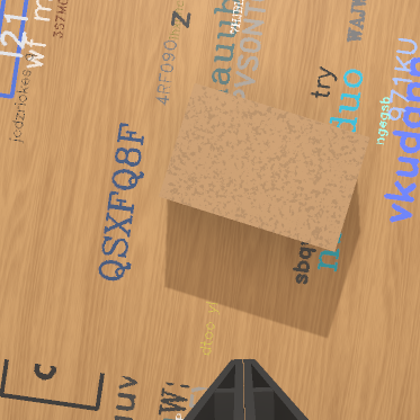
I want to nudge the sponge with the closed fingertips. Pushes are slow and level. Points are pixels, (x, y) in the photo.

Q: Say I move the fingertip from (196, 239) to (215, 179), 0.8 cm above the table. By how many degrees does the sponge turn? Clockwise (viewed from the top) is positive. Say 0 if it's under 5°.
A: 21
